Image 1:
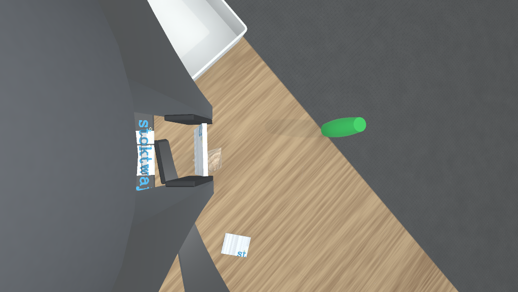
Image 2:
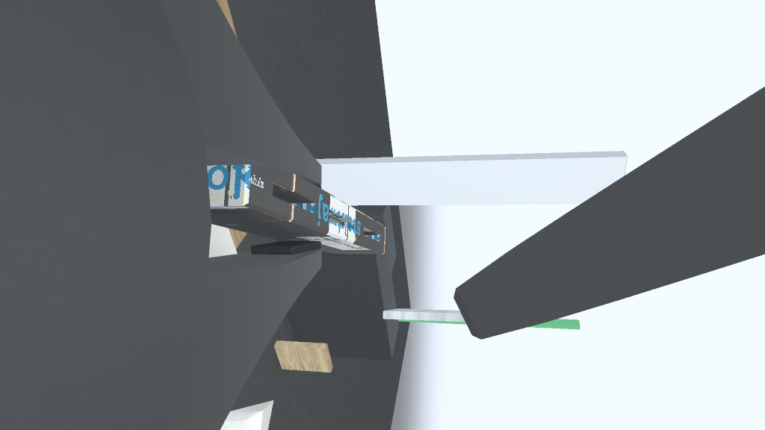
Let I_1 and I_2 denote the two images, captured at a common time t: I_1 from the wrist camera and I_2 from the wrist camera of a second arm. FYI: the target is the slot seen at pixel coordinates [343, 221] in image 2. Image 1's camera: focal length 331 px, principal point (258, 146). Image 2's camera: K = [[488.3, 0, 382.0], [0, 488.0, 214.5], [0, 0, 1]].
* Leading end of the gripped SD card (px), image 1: (196, 152)
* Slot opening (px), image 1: (143, 152)
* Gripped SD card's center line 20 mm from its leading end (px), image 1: (201, 150)
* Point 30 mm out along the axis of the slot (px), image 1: (142, 152)
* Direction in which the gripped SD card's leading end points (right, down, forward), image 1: [-0.31, 0.05, 0.95]
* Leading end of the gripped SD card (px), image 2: (390, 313)
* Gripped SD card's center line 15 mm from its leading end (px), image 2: (442, 315)
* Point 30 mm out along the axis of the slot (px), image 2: (441, 220)
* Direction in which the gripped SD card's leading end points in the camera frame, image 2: [-0.98, 0.01, 0.20]
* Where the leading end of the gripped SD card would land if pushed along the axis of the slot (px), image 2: (339, 311)
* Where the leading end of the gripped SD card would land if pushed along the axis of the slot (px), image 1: (192, 151)
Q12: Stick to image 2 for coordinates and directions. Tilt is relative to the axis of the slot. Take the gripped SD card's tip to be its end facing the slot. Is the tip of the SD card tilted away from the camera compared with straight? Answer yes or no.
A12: no
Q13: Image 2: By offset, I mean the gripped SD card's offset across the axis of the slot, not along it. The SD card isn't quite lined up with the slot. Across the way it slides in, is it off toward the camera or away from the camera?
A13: toward
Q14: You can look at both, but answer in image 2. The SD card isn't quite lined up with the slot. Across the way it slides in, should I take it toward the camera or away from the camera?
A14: away
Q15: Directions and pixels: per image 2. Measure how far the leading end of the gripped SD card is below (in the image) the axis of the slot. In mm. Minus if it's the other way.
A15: 27.2
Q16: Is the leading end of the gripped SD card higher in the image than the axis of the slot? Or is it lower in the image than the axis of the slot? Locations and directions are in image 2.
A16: Lower
